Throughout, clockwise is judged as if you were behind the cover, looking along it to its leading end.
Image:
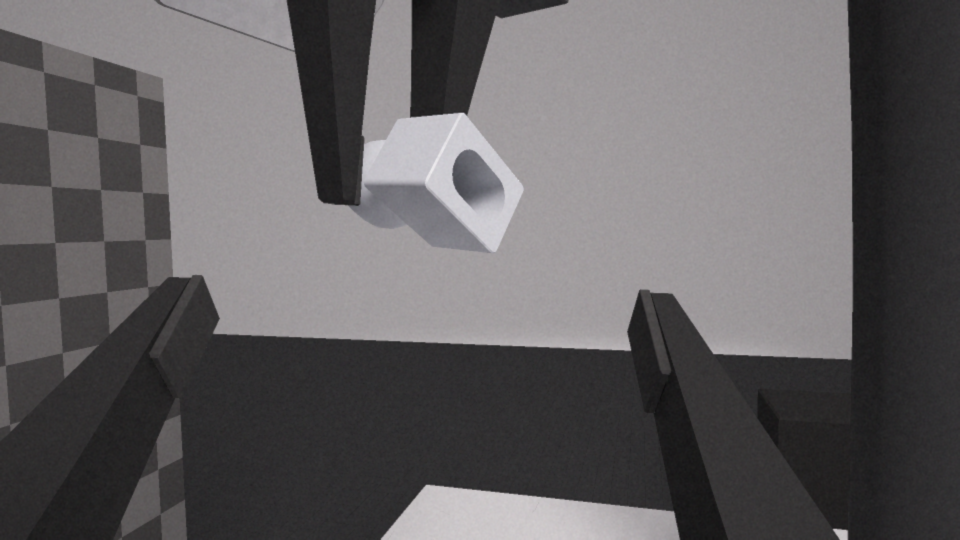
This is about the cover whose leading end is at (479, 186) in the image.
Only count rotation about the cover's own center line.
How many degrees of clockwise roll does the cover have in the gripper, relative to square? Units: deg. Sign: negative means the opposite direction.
-30
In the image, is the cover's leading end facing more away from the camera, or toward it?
toward
